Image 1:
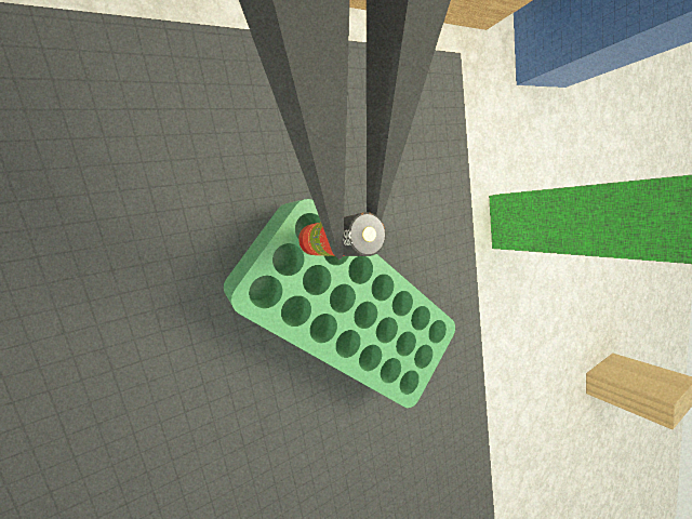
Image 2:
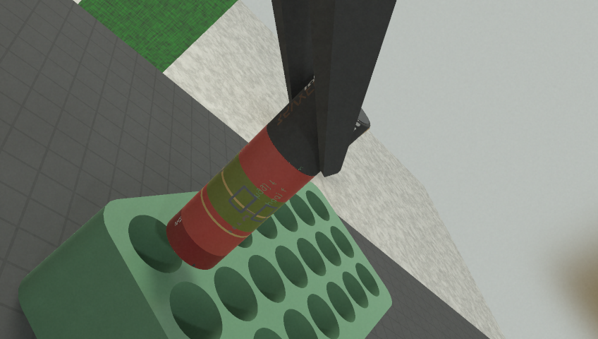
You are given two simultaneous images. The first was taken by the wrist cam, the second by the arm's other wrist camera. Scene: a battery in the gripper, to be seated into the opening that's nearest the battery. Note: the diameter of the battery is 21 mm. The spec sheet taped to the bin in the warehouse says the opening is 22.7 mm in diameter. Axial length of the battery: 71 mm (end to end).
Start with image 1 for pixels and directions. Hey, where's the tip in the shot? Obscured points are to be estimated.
(313, 239)
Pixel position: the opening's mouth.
(310, 229)
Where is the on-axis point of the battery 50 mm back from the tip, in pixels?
(348, 236)
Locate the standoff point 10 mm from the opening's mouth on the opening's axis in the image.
(315, 229)
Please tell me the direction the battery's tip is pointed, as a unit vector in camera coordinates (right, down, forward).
[-0.47, -0.02, 0.88]
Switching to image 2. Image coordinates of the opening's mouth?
(156, 243)
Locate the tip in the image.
(191, 243)
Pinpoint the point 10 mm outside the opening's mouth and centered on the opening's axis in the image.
(177, 226)
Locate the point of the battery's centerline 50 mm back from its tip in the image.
(297, 144)
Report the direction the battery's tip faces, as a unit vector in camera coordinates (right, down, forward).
[-0.69, 0.63, 0.34]
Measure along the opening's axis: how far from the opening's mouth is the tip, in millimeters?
9.5 mm
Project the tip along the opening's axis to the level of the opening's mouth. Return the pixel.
(172, 259)
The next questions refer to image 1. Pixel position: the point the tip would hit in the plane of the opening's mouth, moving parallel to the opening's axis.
(308, 239)
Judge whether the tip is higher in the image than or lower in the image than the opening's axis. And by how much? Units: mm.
lower, 7.4 mm
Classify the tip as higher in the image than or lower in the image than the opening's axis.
lower
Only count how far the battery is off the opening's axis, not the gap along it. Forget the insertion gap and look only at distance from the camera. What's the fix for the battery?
Move it away from the camera.
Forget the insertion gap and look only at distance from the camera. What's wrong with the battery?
Too close to the camera.
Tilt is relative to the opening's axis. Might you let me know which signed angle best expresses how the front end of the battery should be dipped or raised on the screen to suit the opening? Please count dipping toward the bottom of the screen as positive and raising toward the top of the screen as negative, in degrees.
-4.6°
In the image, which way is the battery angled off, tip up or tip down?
Tip down
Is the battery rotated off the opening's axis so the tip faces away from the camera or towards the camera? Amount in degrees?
away, 0.4°
